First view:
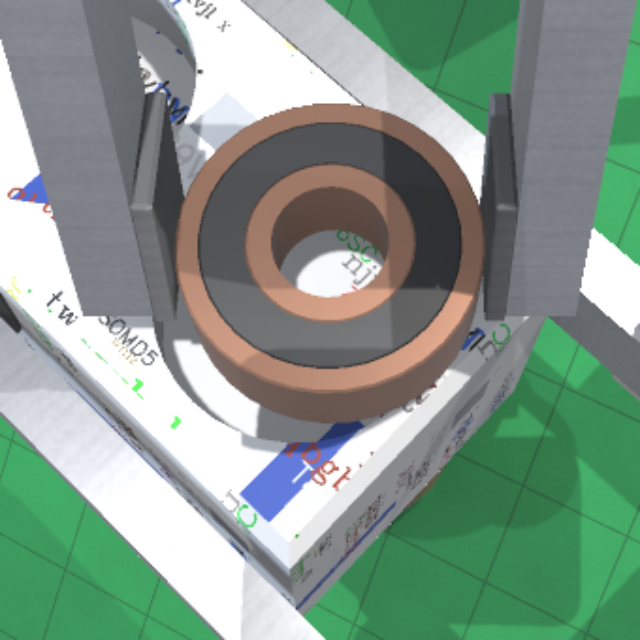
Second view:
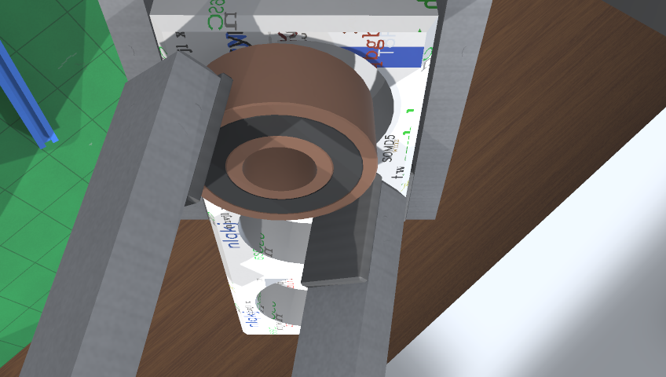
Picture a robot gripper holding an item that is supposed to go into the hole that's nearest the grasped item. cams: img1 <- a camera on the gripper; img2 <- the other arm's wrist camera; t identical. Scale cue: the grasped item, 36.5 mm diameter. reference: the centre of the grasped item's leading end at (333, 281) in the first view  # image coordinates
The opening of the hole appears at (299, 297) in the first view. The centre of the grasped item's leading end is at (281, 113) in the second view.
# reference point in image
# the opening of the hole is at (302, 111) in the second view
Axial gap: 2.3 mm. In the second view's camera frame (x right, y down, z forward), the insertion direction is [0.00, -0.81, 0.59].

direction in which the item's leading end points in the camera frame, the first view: [-0.01, 0.40, 0.92]
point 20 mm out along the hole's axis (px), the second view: (299, 191)
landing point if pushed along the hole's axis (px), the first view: (333, 287)
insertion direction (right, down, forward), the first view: [-0.05, 0.39, 0.92]

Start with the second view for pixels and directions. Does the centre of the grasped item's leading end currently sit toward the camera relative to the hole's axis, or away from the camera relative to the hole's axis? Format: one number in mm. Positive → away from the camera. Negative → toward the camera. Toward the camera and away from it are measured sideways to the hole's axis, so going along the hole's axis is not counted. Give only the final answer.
-2

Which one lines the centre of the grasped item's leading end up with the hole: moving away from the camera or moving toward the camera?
away
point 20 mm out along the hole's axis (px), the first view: (296, 241)
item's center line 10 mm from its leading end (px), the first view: (331, 253)
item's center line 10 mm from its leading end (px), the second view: (280, 153)

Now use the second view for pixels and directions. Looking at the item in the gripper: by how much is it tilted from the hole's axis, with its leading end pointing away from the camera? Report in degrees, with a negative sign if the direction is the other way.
-1.4
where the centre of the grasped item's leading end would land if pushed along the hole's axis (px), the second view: (282, 104)

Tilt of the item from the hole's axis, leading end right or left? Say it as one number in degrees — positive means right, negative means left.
-1.5

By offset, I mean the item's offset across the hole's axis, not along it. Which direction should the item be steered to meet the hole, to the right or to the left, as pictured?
It should be steered to the right.

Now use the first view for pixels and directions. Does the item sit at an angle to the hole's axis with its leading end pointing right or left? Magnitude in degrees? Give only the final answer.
right, 2.0 degrees

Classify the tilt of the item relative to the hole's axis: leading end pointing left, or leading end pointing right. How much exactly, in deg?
right, 2.0 degrees
